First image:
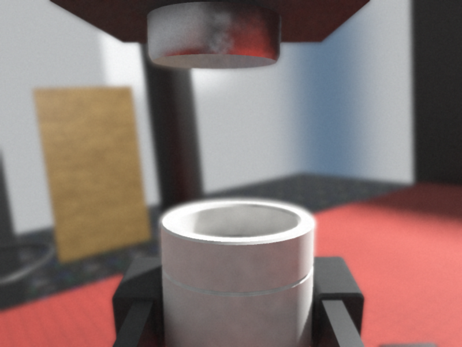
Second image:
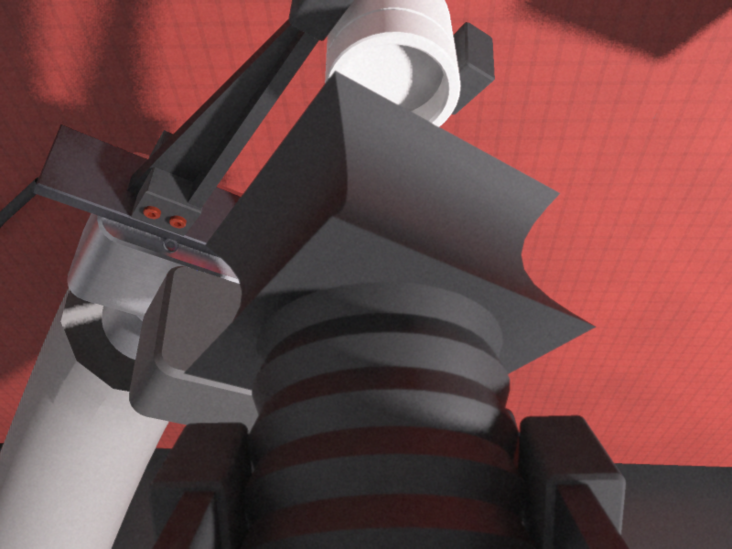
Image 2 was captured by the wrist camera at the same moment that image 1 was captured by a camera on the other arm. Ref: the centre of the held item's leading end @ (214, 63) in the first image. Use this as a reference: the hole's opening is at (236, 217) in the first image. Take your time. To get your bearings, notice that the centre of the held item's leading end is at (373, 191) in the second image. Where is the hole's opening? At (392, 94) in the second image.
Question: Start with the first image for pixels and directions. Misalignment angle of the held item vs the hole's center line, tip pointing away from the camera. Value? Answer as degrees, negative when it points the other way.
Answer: 0
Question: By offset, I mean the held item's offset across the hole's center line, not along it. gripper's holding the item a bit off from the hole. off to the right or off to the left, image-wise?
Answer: to the left
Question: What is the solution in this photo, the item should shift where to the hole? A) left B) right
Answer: B
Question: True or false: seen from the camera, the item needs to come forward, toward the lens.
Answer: False
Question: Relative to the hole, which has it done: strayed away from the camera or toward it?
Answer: toward
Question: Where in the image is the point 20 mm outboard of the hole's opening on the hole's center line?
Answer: (236, 110)
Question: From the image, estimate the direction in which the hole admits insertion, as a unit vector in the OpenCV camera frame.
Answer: [0.01, 0.99, 0.16]
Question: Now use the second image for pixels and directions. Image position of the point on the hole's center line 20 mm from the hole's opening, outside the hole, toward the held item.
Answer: (395, 160)
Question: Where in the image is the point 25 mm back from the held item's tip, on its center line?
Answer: (377, 305)
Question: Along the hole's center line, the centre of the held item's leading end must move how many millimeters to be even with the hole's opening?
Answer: 28.1 mm
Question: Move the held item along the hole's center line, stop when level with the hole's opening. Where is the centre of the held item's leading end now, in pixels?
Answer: (371, 94)
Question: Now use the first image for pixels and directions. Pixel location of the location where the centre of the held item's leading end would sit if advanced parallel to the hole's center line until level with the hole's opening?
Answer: (217, 221)
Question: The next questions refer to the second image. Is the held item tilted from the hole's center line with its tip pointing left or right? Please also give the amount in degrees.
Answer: left, 1 degree
